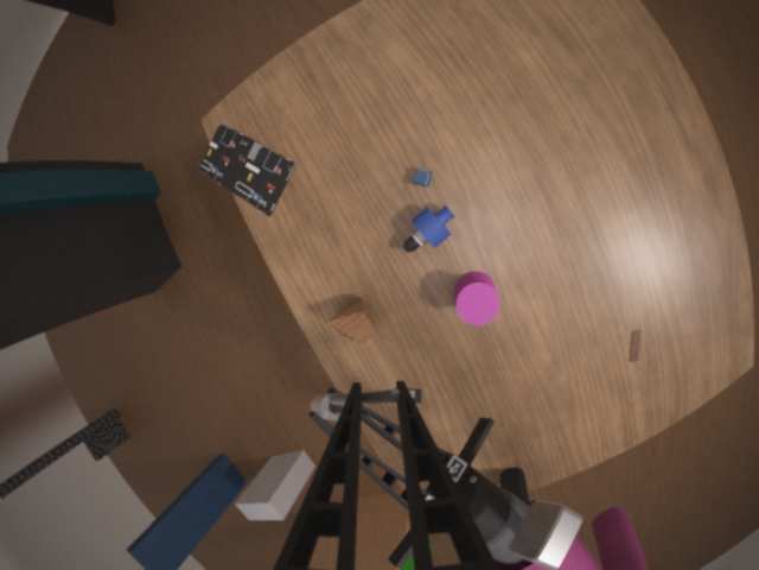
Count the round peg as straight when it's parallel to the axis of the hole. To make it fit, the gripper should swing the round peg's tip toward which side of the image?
Right
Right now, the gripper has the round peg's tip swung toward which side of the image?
Left
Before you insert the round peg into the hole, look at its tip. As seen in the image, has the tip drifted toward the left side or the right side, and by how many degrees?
The left side, 20 degrees
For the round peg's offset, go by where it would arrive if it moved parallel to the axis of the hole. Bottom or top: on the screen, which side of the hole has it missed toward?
top
